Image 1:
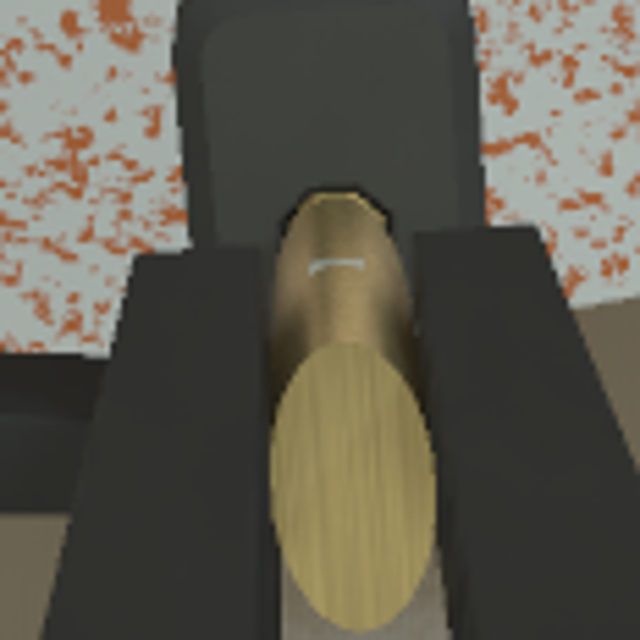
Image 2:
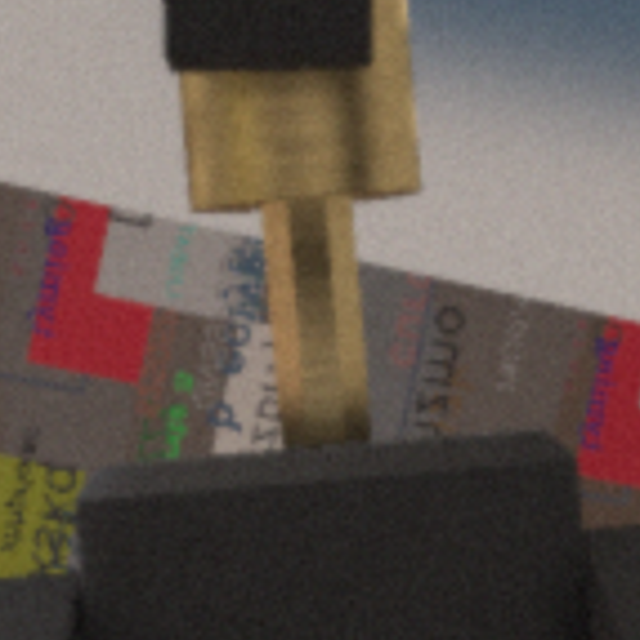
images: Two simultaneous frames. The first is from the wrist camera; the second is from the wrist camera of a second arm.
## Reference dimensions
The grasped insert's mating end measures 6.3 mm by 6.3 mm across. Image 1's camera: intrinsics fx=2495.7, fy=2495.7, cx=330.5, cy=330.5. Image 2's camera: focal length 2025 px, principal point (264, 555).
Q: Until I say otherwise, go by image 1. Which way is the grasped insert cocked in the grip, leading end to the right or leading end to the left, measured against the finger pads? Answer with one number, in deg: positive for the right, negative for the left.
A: 0

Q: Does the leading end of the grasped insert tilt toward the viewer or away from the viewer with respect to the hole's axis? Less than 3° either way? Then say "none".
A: none
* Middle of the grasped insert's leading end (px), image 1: (336, 236)
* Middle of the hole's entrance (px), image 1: (336, 241)
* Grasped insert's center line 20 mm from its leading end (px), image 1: (343, 339)
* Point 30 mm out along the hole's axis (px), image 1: (349, 407)
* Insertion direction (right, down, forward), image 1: [-0.02, -0.34, 0.94]
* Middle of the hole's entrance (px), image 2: (332, 446)
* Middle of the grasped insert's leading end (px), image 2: (326, 444)
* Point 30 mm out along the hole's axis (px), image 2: (295, 15)
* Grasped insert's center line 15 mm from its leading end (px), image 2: (308, 230)
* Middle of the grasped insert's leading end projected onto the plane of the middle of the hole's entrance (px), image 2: (327, 446)
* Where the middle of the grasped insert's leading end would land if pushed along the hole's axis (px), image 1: (336, 236)

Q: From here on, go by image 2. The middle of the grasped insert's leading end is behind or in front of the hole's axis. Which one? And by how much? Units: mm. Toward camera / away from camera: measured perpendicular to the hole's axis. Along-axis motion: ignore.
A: 0.0 mm
